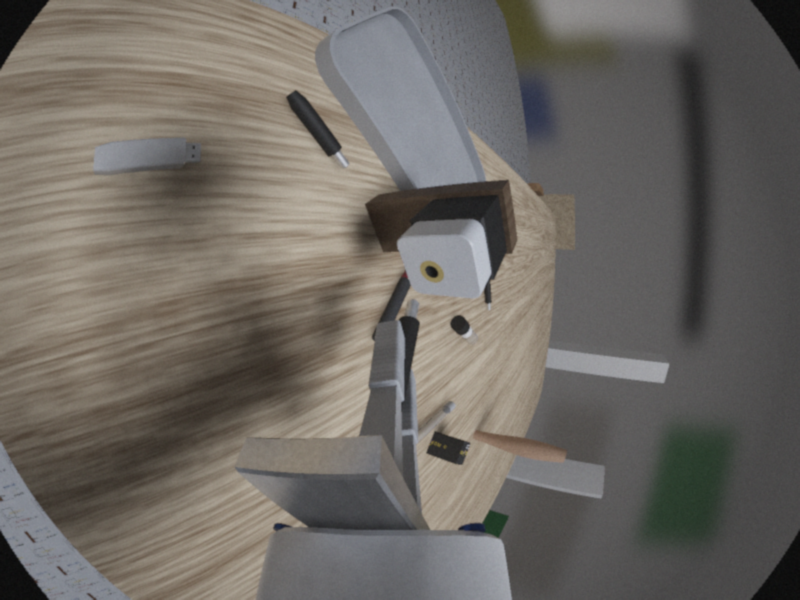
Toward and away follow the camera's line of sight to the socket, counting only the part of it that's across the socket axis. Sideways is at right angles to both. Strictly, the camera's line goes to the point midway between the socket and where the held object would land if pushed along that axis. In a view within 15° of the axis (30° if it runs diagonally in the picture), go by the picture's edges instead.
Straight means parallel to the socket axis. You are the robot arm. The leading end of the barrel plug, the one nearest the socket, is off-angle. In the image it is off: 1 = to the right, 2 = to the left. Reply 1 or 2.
2

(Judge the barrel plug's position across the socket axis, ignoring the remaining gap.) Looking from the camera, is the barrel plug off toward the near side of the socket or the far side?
Far side

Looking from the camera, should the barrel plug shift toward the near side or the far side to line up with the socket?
Near side
